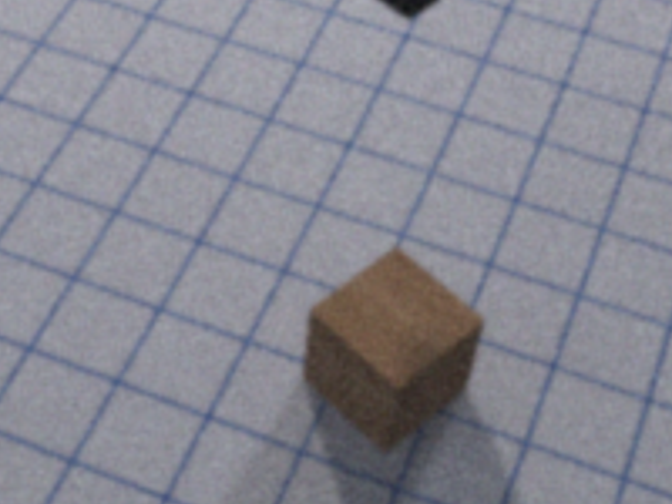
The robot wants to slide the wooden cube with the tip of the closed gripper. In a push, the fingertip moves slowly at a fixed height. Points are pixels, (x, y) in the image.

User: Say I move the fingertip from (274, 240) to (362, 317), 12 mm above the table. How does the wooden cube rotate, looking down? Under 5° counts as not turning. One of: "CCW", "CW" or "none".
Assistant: none
